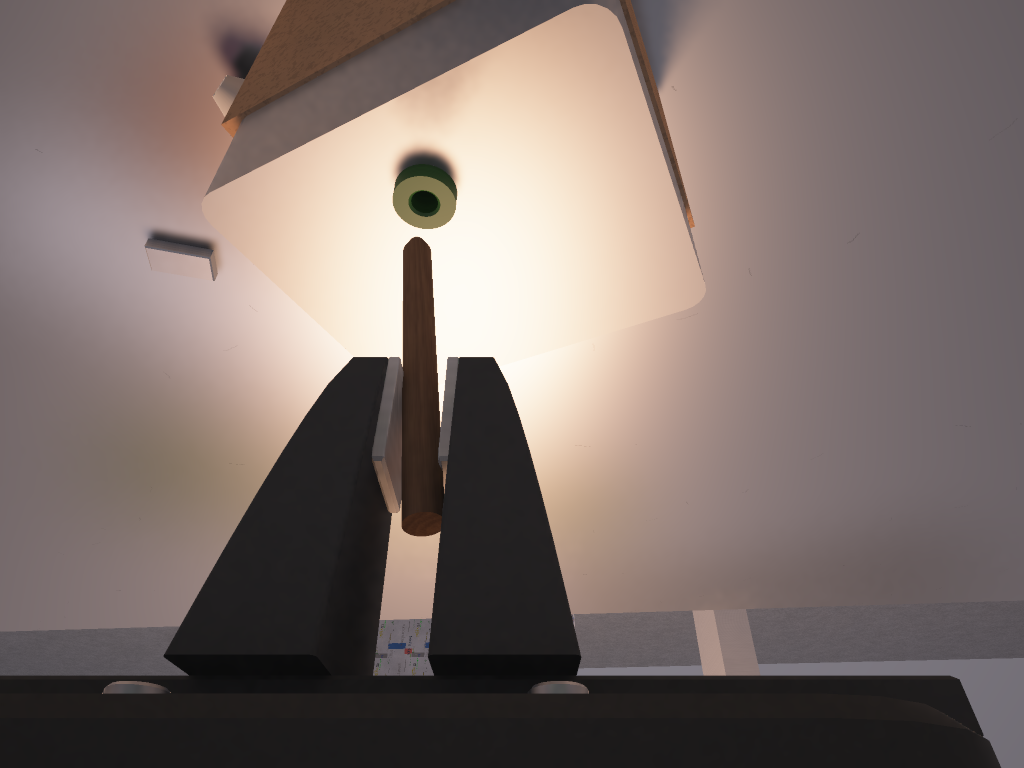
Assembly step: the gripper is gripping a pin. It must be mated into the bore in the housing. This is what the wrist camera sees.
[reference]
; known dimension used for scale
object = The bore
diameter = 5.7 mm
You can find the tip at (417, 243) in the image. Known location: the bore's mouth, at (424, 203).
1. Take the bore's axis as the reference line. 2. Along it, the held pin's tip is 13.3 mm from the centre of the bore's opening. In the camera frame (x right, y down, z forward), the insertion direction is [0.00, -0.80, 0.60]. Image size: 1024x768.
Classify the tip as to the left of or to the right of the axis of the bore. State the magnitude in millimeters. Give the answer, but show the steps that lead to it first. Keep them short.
Tip at (417, 243), bore at (424, 203)
Gap along the axis ≈ 13.3 mm
Pushed straight in, it lands at (423, 201)
Its miss has a component of 1.7 px left
Scale that way ≈ 4.8 px/mm
Offset = 1.7 / 4.8 = 0.4 mm
Answer: Left, 0.4 mm
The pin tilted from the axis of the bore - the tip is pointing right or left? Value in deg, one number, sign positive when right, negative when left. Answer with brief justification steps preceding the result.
Tip at (417, 243)
50 mm back along its center line: (421, 431)
If it were straight, that would be at (385, 462)
The difference has a component of 30.3 px right
At about 6.94 px/mm, that's 30.3 / 6.94 = 4.4 mm
Its back end leans asin(4.4 / 50) = 5° that way, so its tip points left
Answer: -5
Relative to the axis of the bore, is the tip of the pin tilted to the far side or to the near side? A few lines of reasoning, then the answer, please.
Tip at (417, 243)
50 mm back along its center line: (421, 431)
If it were straight, that would be at (385, 462)
The difference has a component of 30.0 px to the near side
At about 3.53 px/mm, that's 30.0 / 3.53 = 8.5 mm
Its back end leans asin(8.5 / 50) = 10° that way, so its tip points to the far side
Answer: Far side
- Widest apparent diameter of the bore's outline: 27 px
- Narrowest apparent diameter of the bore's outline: 22 px
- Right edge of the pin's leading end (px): (424, 244)
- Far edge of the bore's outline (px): (422, 214)
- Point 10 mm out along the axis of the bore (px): (420, 234)
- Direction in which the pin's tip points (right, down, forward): [-0.12, -0.70, 0.71]
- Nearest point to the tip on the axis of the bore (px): (418, 245)
